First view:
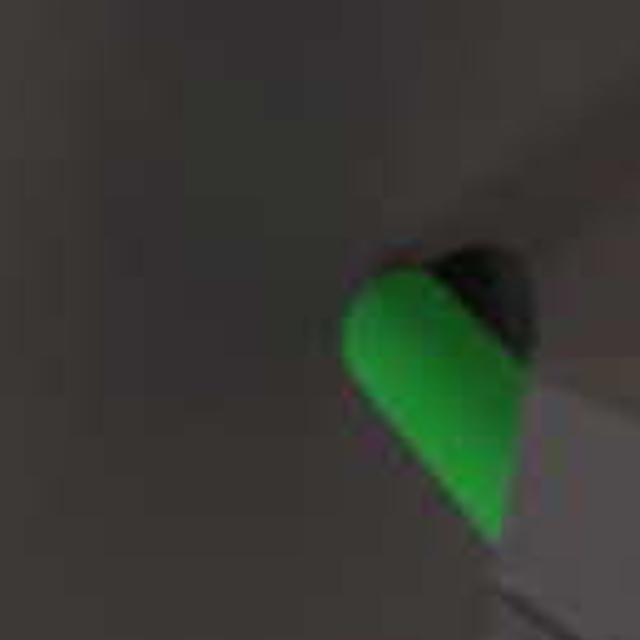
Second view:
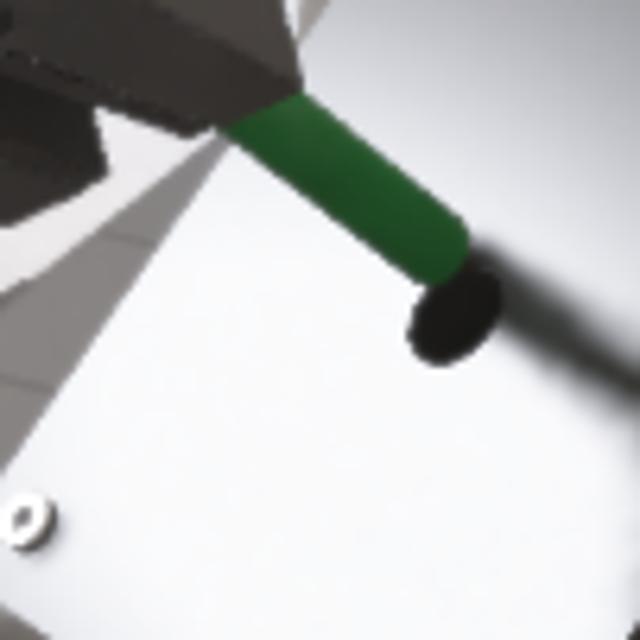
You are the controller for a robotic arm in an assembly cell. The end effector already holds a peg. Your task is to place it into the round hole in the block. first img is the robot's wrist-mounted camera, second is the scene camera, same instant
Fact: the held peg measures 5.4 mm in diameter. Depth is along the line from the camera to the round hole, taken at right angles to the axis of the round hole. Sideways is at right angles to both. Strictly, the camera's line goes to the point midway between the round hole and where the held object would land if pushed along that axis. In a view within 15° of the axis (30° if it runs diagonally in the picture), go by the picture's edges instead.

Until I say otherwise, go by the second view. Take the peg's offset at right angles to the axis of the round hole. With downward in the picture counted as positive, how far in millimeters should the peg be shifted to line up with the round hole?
+2.6 mm
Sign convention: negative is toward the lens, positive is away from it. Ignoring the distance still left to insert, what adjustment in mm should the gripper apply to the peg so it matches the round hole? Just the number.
-3.5
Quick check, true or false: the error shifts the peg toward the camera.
False
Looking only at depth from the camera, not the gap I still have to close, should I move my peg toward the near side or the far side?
Toward the near side.
